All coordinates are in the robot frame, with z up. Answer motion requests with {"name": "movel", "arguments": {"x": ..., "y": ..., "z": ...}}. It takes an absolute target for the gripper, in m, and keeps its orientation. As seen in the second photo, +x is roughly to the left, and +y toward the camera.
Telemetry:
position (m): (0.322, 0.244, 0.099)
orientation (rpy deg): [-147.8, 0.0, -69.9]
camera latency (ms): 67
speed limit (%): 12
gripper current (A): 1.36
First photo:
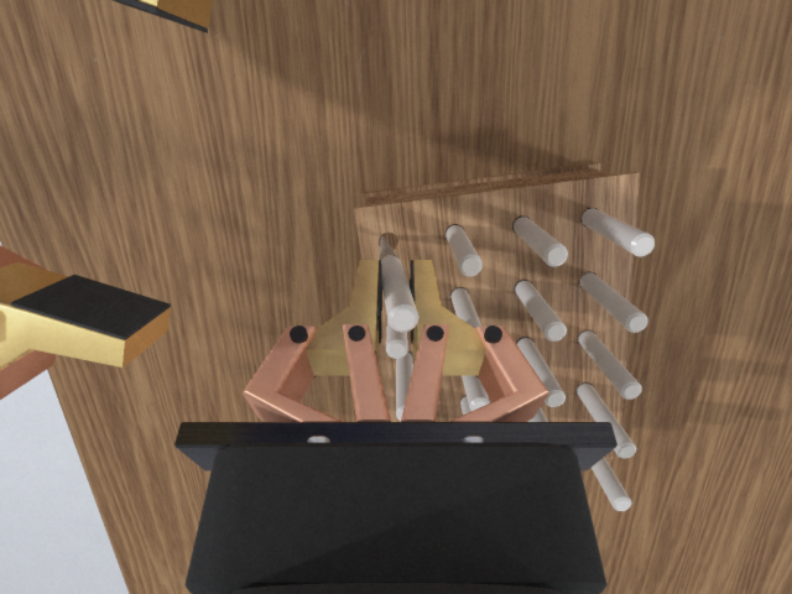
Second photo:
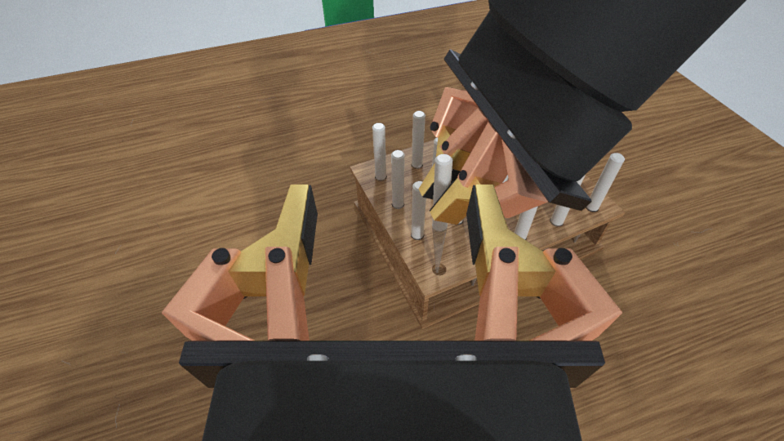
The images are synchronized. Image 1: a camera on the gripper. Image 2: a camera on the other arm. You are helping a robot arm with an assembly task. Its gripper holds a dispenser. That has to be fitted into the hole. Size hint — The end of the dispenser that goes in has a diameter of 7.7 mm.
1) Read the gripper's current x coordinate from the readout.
0.322 m
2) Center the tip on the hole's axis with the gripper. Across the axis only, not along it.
{"name": "movel", "arguments": {"x": 0.321, "y": 0.241, "z": 0.099}}
